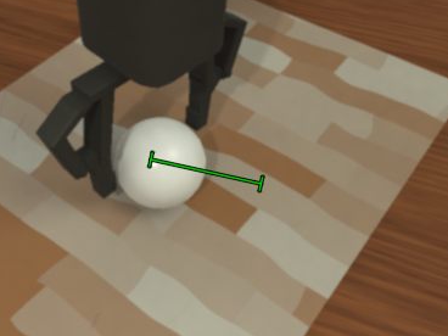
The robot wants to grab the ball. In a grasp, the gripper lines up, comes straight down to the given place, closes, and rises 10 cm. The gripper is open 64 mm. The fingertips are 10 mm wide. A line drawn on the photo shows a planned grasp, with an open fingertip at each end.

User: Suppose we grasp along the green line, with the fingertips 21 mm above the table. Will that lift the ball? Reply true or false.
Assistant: false
